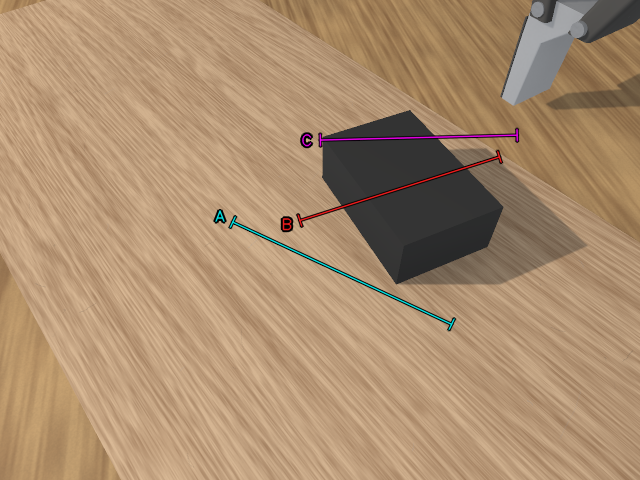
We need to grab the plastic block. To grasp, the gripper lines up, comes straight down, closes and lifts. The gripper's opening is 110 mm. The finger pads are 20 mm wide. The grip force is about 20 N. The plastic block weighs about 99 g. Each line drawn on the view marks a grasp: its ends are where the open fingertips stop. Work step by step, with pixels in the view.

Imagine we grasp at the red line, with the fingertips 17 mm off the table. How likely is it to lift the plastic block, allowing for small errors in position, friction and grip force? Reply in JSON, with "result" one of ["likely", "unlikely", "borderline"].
Open fingertips: (299, 220) and (499, 156)
Way in: clear.
The fingers overlap it by 11 mm from their tips.
Width at the pads: 51 mm
Once gripped, the pads press on it head-on.
Weight: about 99 g
Center of mass: (403, 190), 0 mm horizontally from the middle of where it's gripped
The pads can hold that.
Answer: {"result": "likely"}
